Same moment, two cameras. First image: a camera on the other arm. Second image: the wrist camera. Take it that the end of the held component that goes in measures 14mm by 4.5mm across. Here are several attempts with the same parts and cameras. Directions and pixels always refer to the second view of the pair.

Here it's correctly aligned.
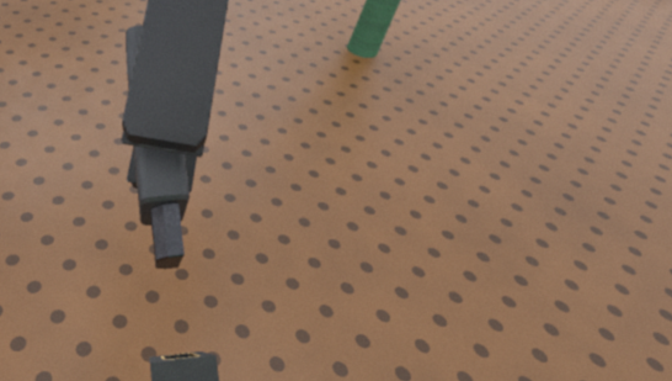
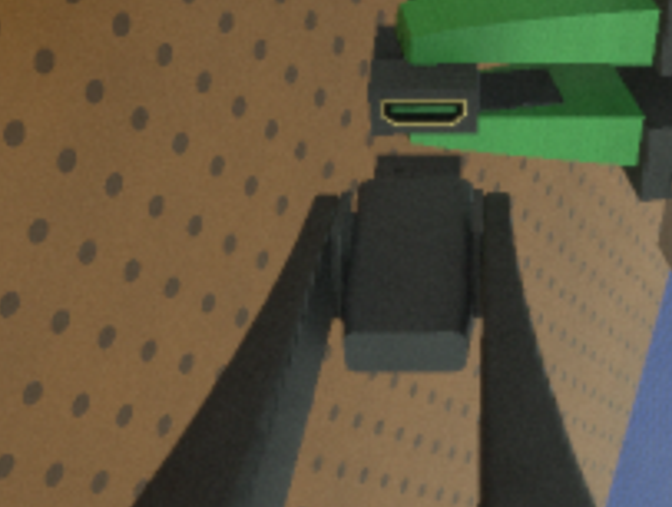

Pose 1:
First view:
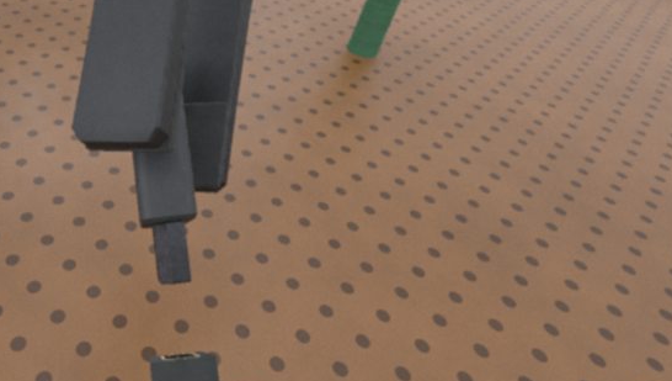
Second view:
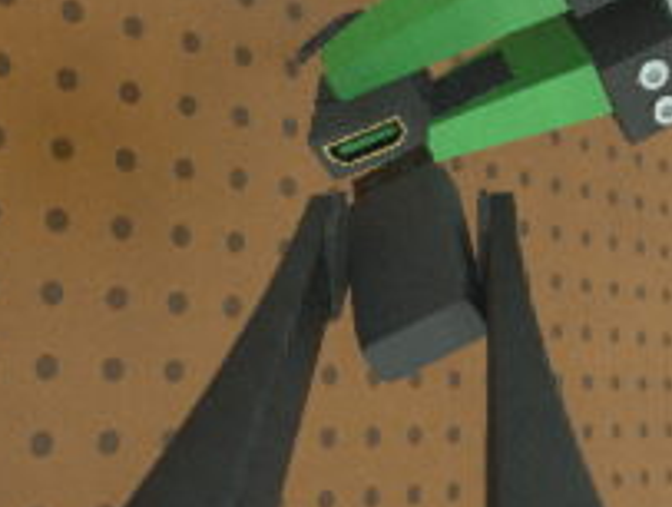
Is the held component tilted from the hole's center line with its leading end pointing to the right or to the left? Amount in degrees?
Left, 9 deg
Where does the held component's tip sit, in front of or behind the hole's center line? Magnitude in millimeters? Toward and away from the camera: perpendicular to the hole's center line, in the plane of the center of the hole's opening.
In front, 3.6 mm
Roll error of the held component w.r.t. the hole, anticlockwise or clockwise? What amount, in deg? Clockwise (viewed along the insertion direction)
0 deg
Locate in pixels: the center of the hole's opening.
x=367, y=143
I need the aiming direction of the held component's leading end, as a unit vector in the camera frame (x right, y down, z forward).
[-0.16, -0.55, 0.82]

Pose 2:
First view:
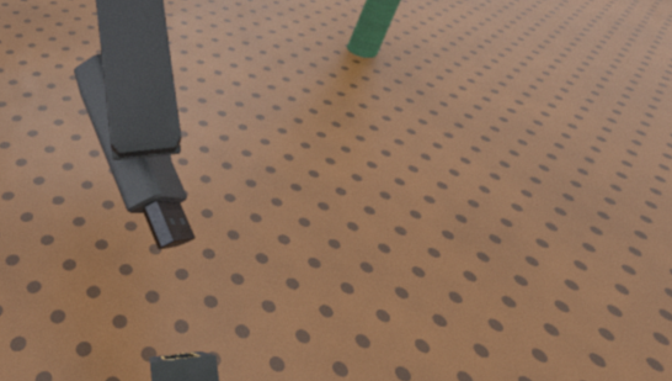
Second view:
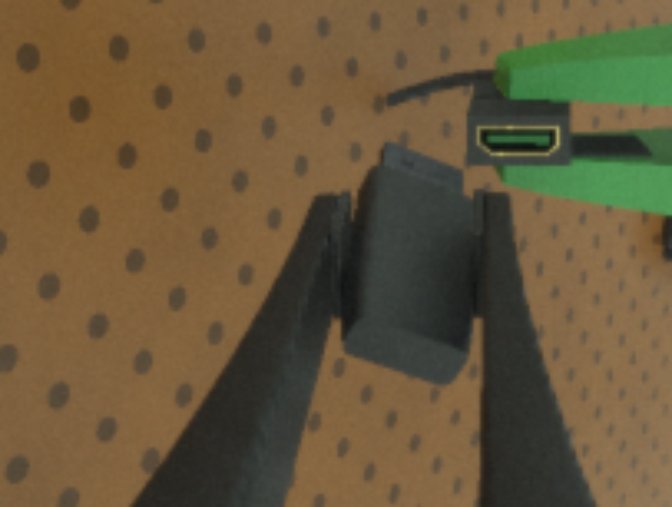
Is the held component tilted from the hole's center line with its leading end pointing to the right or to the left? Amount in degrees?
Left, 7 deg
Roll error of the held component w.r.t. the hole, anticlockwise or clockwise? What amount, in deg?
Clockwise, 27 deg
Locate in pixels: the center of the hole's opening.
x=518, y=141
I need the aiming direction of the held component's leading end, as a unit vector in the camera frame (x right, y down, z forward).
[0.00, -0.61, 0.79]

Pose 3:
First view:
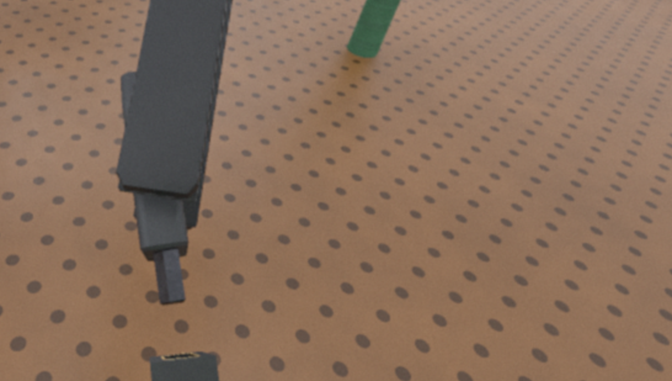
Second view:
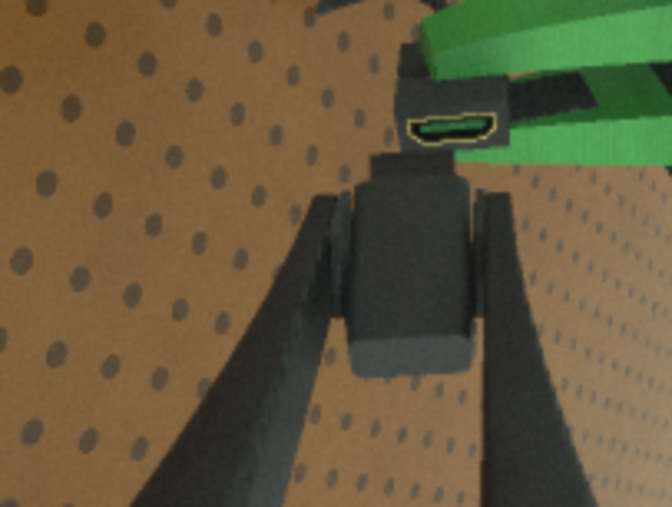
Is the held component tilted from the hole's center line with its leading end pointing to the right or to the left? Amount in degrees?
Left, 2 deg
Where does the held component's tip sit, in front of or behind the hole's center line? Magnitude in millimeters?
Behind, 0.8 mm
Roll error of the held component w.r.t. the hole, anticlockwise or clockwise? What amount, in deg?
Clockwise, 4 deg
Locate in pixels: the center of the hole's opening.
x=452, y=129
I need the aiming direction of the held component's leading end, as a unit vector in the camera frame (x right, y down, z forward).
[-0.04, -0.64, 0.77]

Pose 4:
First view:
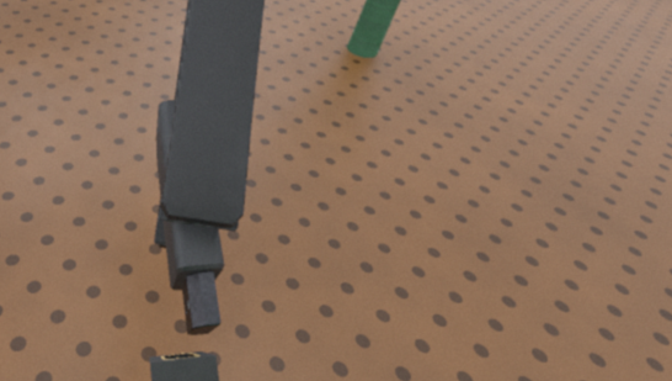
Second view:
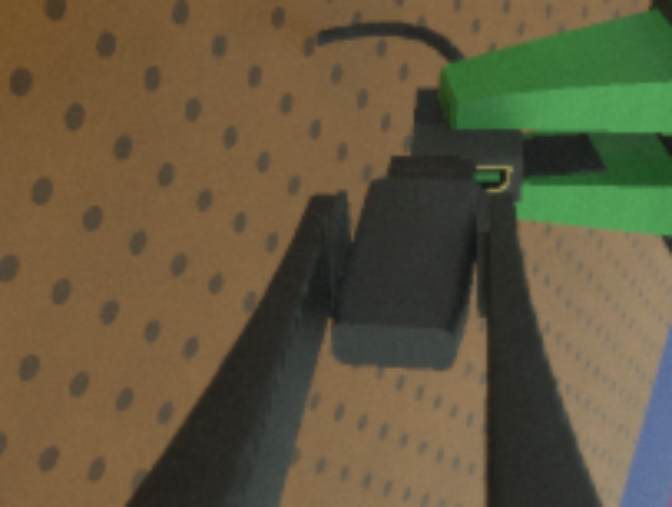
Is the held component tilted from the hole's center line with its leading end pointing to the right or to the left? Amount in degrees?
Right, 6 deg
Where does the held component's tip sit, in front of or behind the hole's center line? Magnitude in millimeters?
In front, 4.8 mm
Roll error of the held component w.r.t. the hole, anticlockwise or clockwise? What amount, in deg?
Anticlockwise, 2 deg
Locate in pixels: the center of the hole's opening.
x=466, y=179
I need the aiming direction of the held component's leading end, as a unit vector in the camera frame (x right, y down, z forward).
[0.10, -0.58, 0.81]
